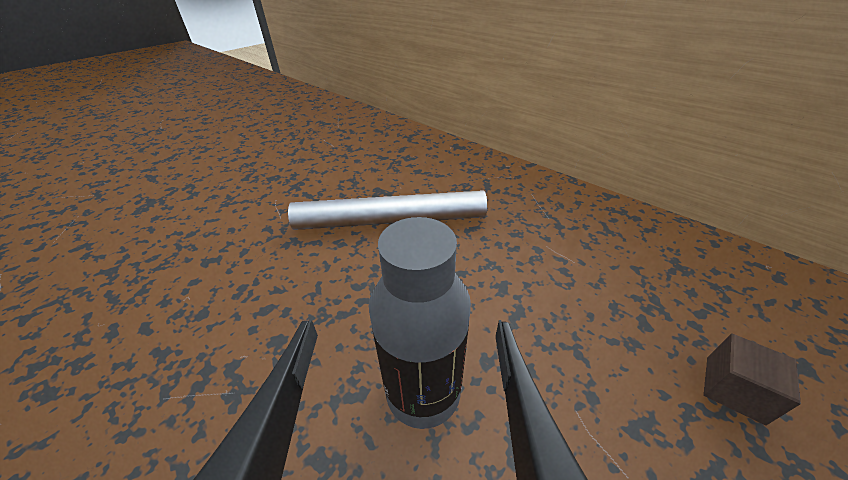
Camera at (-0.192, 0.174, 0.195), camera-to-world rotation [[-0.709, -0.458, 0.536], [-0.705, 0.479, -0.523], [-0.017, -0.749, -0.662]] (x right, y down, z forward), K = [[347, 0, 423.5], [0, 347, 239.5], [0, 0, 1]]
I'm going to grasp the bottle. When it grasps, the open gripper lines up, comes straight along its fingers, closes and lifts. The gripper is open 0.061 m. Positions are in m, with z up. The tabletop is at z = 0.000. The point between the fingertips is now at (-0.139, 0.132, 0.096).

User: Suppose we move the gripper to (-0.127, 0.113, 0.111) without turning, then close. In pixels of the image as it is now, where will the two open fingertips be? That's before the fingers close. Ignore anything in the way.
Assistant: (333, 250) and (506, 250)

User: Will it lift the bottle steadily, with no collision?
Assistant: Yes

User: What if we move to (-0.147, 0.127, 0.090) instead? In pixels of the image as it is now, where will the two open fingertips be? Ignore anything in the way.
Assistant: (346, 342) and (525, 343)

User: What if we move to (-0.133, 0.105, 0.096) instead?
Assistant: (367, 275) and (526, 275)

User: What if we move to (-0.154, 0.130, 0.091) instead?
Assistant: (350, 360) and (539, 361)

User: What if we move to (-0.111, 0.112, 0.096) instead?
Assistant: (322, 257) and (471, 257)

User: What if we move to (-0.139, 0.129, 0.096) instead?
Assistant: (323, 321) and (502, 322)

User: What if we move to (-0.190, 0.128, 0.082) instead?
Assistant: (432, 452) and (647, 455)

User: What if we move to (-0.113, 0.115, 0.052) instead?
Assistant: (337, 326) and (463, 327)

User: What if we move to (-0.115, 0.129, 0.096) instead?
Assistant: (288, 285) and (450, 285)
